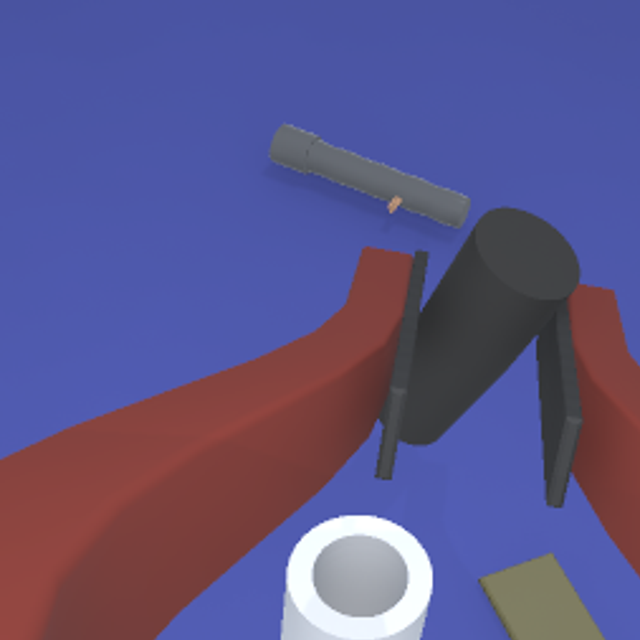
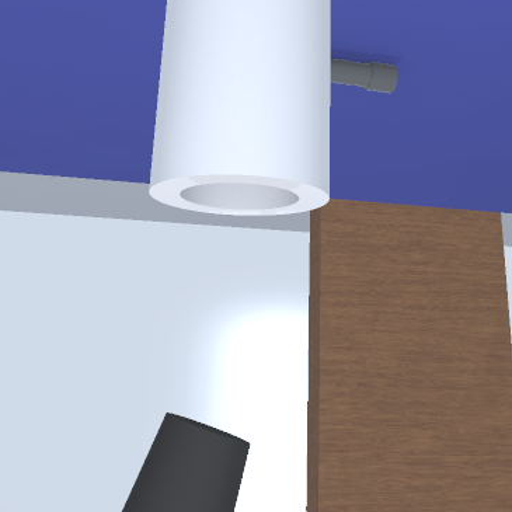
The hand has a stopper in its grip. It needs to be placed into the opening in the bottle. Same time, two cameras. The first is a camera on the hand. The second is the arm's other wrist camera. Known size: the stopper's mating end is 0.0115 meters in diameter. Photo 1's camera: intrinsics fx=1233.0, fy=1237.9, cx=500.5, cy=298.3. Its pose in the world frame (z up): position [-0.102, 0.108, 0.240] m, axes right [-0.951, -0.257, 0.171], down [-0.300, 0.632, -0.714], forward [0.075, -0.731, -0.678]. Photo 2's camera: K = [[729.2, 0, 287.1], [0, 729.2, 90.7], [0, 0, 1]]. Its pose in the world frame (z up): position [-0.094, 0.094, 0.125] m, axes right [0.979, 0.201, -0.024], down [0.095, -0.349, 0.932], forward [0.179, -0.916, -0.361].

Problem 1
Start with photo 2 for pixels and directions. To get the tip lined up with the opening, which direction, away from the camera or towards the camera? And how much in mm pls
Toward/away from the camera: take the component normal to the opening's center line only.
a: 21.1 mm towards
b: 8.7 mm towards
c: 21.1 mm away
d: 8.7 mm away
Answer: b
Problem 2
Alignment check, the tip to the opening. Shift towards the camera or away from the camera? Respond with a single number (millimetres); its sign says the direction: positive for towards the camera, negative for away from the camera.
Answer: 8.7
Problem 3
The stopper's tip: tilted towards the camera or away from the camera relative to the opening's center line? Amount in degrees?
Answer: 1° away
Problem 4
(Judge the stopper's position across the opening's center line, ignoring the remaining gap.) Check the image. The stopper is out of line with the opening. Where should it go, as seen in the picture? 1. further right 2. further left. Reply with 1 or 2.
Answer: 1
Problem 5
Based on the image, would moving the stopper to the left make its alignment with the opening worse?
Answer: Yes
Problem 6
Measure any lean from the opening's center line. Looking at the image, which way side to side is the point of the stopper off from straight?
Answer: Right
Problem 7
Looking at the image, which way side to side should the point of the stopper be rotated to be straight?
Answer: Left
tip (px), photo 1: (410, 413)
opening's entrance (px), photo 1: (360, 575)
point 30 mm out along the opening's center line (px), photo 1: (386, 418)
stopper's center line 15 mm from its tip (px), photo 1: (465, 338)
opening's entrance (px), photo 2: (239, 197)
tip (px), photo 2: (208, 427)
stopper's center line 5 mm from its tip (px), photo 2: (190, 480)
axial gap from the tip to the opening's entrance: 21.9 mm
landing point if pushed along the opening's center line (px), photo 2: (220, 213)
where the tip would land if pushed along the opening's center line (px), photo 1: (390, 522)
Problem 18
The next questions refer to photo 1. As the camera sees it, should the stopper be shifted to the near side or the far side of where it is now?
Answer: the near side
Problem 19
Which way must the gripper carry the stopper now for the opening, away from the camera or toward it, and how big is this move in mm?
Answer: Toward the camera, 8.5 mm.
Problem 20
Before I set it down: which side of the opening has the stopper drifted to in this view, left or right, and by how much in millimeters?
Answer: Right, 2.6 millimeters
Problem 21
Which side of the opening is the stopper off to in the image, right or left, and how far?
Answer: Right, 2.6 mm
